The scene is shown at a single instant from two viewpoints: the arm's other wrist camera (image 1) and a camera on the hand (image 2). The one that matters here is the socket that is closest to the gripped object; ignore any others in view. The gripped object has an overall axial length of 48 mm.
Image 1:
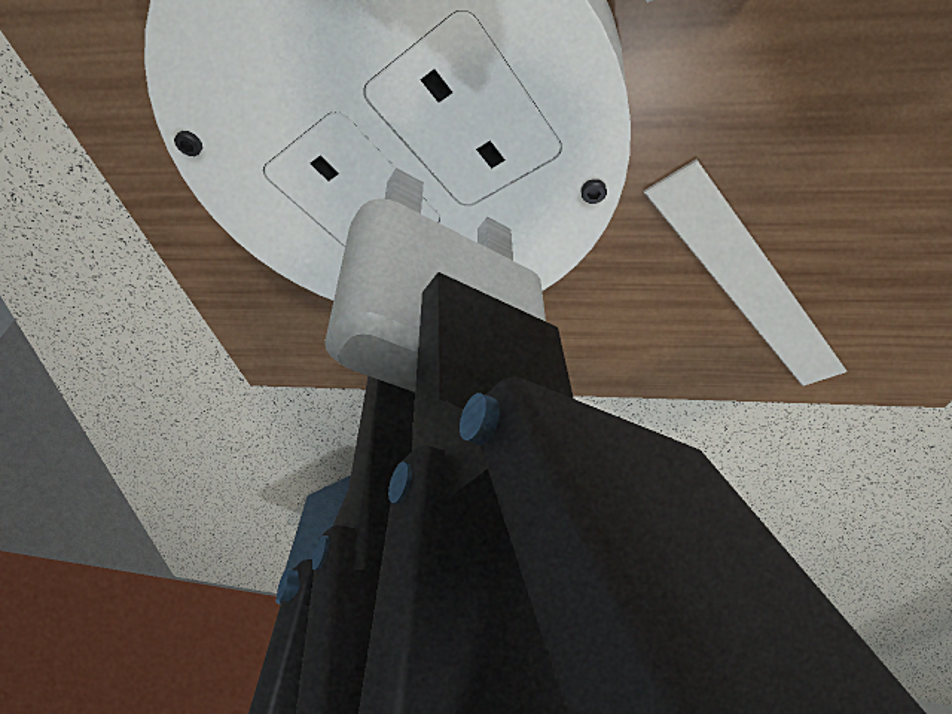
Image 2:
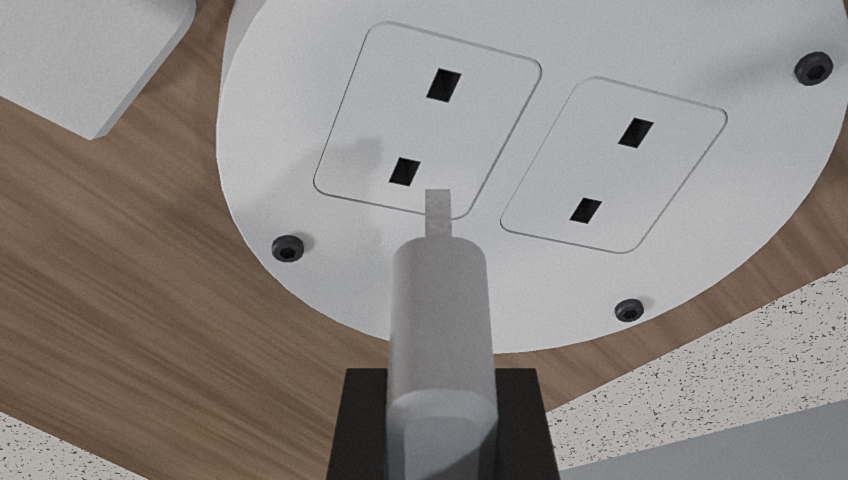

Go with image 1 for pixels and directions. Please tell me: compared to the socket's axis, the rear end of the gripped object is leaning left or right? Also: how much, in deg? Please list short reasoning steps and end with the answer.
Leading end at [451, 205]
20 mm back along its center line: [449, 267]
If it were straight, that would be at [438, 270]
The difference has a component of 10.7 px right
At about 5.24 px/mm, that's 10.7 / 5.24 = 2.0 mm
Its rear end leans asin(2.0 / 20) = 6° that way, so its leading end points left
Answer: 6° right

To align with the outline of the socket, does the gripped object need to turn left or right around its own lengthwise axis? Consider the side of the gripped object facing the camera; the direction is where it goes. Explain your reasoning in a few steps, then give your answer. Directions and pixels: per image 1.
Across its leading end, its midline runs from [391, 173] to [505, 233]
Matched to the socket, that would run from [406, 157] to [490, 246]
So it's rolled about 20° left
Answer: right

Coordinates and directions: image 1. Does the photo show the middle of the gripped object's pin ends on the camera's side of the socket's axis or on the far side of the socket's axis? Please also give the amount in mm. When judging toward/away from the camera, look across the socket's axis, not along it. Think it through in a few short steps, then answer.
Image 1: leading end at [451, 205], socket at [464, 122]
Image 2: leading end at [437, 253], socket at [423, 130]
Let g be the gap along the axis, d the offset away from image 1's camera, and s the offset to the right in image 1
s ≈ 0.9 mm
In image 1 it looks 16.7 mm out along the axis: 0.51 g + 0.86 d = 16.7
In image 2 it looks 20.6 mm out along the axis: 0.63 g - 0.19 d - 0.75 s = 20.6
Solving: g = 33.6 mm, d = -0.5 mm
Answer: 0.5 mm to the camera's side

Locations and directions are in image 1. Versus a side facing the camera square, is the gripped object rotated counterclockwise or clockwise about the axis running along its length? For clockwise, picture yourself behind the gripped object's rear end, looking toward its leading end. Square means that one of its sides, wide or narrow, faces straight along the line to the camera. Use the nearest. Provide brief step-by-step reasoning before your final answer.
Across its leading end, its midline runs from [391, 173] to [505, 233]
Square to the camera, that would run from [384, 202] to [517, 208]
So it's rolled about 30° clockwise
Answer: clockwise

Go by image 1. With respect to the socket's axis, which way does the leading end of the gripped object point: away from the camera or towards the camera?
away

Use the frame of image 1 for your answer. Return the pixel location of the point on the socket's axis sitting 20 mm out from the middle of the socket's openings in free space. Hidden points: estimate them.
[455, 169]

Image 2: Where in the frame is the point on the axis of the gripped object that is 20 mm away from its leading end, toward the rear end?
[438, 342]

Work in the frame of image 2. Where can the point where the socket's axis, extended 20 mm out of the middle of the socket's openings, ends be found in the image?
[433, 201]

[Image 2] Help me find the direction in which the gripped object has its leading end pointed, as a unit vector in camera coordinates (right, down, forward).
[0.00, -0.66, 0.75]

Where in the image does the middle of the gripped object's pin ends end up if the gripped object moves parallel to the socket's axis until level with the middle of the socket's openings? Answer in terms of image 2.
[419, 128]

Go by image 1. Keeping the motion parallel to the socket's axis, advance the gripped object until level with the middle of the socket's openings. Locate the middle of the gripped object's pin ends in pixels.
[468, 121]
